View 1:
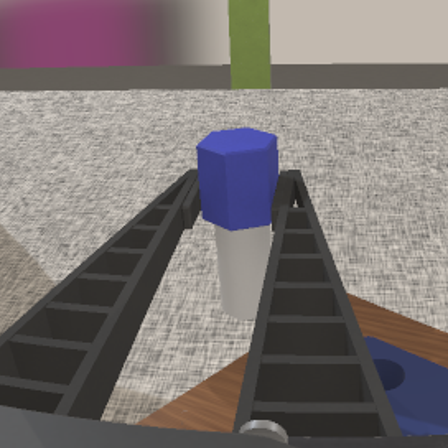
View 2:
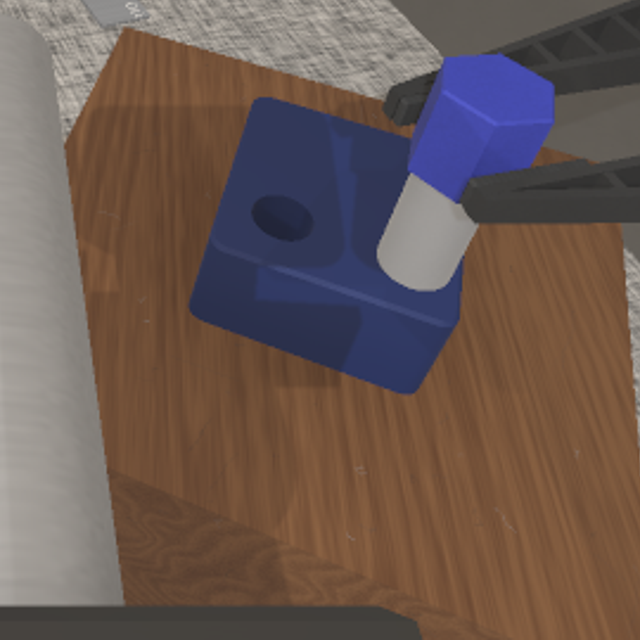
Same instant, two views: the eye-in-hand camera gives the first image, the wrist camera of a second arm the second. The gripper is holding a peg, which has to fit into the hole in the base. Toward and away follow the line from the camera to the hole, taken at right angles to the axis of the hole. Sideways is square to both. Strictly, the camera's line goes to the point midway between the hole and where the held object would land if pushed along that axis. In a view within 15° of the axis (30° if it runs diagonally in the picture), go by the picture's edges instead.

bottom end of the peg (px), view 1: [248, 304]
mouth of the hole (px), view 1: [380, 374]
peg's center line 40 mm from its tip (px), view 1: [238, 165]
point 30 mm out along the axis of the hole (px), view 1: [383, 290]
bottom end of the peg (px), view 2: [413, 262]
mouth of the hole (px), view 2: [282, 217]
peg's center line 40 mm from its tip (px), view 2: [485, 115]
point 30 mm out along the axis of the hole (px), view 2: [316, 127]
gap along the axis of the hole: 26.6 mm
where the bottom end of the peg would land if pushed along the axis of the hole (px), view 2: [373, 340]
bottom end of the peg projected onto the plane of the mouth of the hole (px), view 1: [254, 378]
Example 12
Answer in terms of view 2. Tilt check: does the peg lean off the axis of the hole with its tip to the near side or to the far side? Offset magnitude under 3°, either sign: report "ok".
ok
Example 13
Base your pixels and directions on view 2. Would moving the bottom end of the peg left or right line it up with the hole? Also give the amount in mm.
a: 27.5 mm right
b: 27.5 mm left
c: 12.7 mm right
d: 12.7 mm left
b
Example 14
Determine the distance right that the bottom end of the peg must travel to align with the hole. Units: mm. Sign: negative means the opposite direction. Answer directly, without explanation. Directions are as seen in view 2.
-27.5
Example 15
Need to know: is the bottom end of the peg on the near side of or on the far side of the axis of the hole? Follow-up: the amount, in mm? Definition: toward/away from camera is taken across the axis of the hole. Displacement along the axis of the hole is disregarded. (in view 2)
near side, 23.2 mm
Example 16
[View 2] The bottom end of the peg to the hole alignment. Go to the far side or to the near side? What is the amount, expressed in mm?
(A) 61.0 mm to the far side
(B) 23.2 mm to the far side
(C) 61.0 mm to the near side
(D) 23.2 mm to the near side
B
